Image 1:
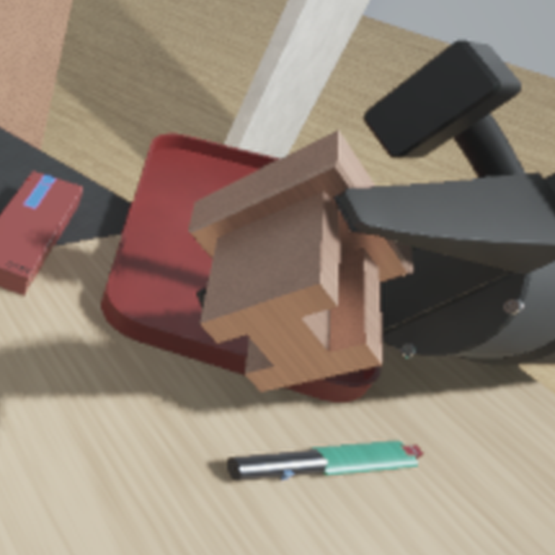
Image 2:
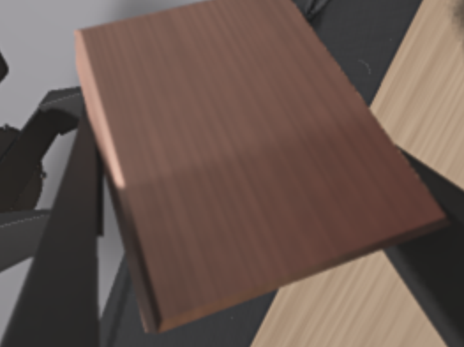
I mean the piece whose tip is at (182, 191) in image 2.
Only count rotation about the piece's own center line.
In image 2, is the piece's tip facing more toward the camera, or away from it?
away
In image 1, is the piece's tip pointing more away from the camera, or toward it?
toward
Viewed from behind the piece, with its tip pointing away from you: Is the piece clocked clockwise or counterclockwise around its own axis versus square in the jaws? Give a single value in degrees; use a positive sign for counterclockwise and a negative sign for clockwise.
14.9
